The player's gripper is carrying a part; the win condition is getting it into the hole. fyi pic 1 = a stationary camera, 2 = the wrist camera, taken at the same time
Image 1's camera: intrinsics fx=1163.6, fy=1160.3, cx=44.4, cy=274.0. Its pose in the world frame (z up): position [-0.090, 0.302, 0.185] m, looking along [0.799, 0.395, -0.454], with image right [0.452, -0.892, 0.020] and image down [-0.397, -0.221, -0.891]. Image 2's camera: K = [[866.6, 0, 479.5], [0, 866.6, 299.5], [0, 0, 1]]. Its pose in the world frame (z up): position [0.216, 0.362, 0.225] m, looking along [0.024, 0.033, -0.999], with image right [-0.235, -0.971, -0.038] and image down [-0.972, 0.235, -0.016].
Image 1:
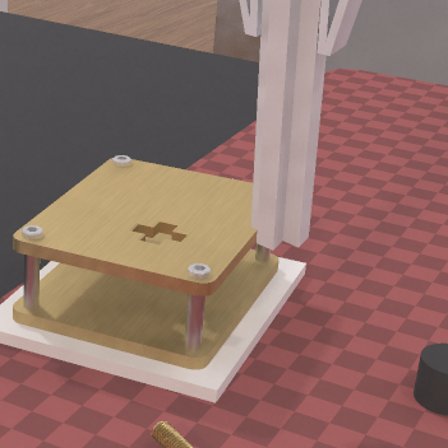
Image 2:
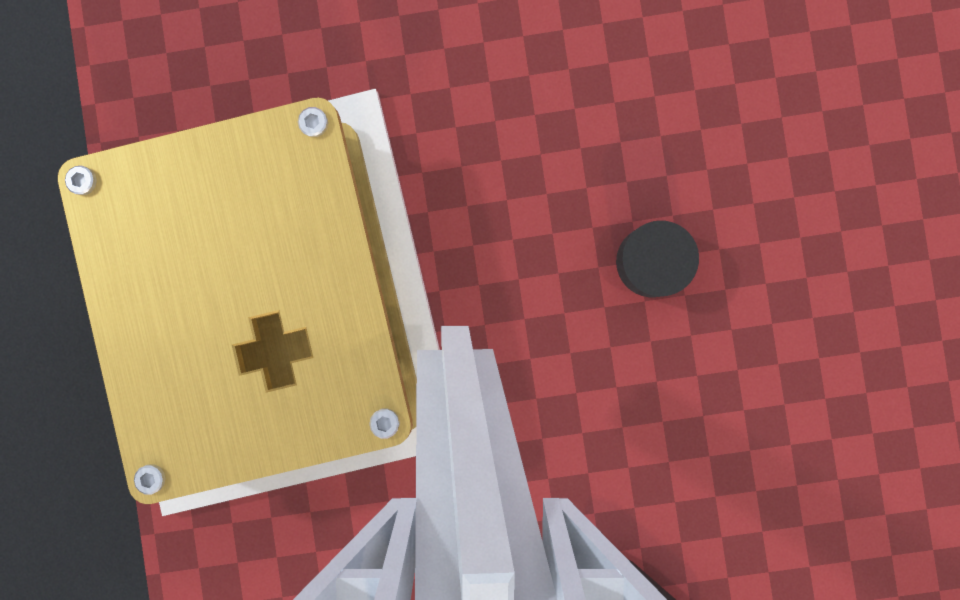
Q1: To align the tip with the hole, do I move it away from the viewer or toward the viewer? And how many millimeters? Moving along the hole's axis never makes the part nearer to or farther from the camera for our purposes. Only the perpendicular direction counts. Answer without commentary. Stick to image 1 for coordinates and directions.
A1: 22.5 mm away
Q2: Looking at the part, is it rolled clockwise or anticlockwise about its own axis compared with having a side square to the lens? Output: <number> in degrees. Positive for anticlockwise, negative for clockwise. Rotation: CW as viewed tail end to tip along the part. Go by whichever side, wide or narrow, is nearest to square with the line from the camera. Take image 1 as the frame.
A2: -29
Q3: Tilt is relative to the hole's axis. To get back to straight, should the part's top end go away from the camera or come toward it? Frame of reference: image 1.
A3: Away
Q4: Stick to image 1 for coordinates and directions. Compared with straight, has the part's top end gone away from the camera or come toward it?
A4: Toward
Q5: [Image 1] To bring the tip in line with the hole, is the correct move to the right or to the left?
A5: left
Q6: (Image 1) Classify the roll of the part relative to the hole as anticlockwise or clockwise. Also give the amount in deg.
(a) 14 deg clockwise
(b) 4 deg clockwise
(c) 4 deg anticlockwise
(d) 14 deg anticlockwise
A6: a
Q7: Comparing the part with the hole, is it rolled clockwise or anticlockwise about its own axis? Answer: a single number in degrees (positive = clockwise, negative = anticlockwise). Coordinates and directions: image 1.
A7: 14
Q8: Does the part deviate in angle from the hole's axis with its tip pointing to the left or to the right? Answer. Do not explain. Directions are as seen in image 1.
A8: right
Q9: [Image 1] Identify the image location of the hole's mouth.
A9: [159, 231]
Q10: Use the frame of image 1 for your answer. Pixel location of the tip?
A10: [279, 233]
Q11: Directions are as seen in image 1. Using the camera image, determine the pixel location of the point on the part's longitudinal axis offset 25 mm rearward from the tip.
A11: [284, 164]
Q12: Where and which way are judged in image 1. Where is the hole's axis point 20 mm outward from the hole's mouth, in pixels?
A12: [163, 172]
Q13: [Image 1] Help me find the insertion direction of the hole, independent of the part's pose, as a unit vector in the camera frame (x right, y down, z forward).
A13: [-0.02, 0.89, 0.45]
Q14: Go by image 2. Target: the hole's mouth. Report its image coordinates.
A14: [272, 351]
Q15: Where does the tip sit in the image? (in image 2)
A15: [454, 361]
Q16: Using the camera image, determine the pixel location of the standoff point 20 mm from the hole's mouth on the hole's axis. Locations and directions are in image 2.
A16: [244, 355]
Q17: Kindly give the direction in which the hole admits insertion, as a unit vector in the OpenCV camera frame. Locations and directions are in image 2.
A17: [0.04, 0.02, 1.00]
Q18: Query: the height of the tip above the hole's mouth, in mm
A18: 13.1
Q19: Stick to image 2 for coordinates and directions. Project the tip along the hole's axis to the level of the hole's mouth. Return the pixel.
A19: [458, 357]
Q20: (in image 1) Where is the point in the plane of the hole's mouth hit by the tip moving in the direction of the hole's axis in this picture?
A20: [274, 274]
